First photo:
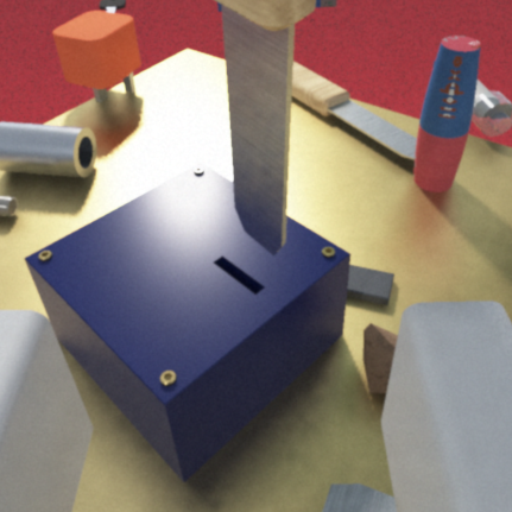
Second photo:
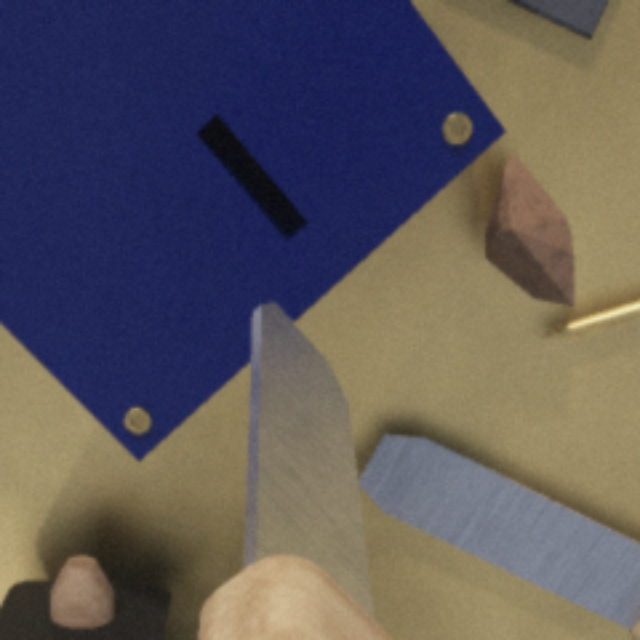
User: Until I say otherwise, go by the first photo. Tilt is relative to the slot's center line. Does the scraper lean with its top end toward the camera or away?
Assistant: toward

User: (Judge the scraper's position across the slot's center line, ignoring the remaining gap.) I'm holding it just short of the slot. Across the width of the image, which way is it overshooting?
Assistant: To the right.

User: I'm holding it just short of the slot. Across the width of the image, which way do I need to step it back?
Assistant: To the left.

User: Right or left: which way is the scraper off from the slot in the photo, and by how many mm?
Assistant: Right, 7 mm

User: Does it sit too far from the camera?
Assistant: No.

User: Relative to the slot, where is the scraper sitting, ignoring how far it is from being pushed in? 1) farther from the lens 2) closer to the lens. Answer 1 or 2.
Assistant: 2
